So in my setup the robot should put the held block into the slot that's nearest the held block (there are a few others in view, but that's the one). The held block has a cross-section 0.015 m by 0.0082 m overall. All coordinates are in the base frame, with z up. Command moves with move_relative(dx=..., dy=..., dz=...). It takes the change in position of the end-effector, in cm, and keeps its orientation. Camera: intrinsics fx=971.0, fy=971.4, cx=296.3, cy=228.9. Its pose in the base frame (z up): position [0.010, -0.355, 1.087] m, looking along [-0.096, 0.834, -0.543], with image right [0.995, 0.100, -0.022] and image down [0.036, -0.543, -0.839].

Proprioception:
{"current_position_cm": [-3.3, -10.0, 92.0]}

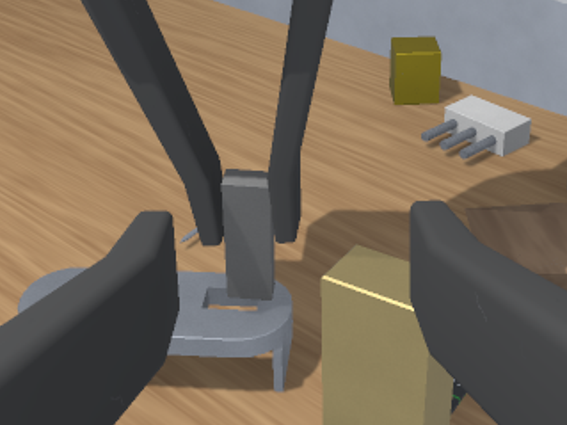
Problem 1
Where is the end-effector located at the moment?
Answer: [-3.3, -10.0, 92.0]
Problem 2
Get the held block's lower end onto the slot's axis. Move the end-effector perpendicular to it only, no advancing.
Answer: move_relative(dx=-0.7, dy=0.0, dz=0.0)
